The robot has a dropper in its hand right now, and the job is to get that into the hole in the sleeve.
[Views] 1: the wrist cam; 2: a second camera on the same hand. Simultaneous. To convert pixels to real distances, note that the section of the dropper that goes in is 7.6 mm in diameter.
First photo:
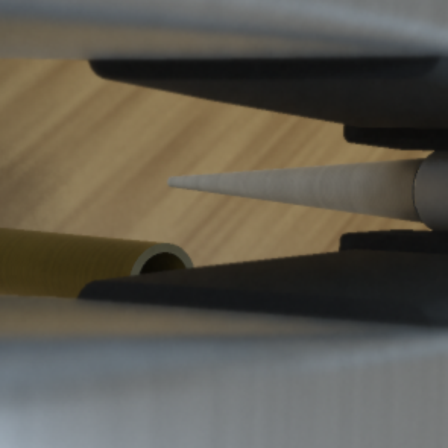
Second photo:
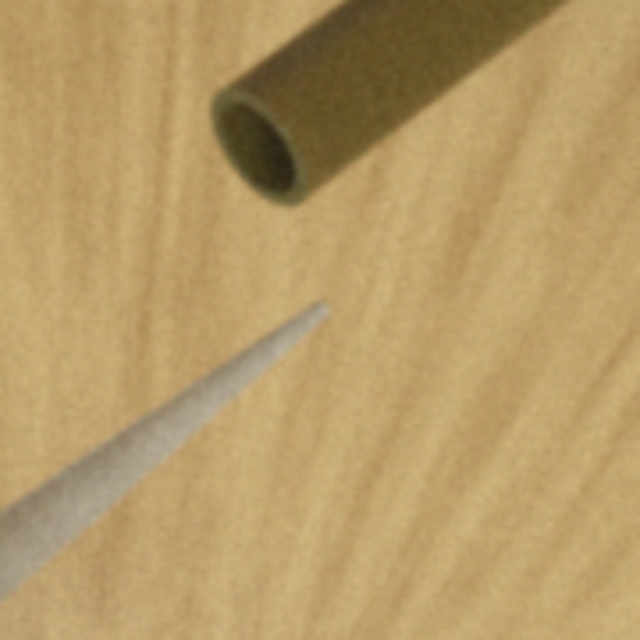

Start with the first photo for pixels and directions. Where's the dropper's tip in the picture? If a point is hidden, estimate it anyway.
[171, 181]
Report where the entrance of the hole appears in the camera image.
[163, 283]
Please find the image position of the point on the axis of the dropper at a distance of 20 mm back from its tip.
[268, 185]
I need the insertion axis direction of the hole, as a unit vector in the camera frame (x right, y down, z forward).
[-0.80, -0.01, 0.60]
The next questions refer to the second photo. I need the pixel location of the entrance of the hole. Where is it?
[258, 149]
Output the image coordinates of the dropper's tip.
[323, 307]
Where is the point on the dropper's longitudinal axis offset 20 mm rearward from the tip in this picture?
[139, 447]
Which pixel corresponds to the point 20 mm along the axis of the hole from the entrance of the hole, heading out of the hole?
[67, 291]
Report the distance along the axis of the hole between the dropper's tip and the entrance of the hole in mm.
1.6 mm
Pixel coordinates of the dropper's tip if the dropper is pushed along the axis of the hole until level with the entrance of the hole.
[338, 296]
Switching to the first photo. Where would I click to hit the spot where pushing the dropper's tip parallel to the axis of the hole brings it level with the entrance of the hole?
[164, 181]
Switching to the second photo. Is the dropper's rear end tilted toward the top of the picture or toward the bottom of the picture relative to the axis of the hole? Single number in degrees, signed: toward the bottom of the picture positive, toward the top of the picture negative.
0
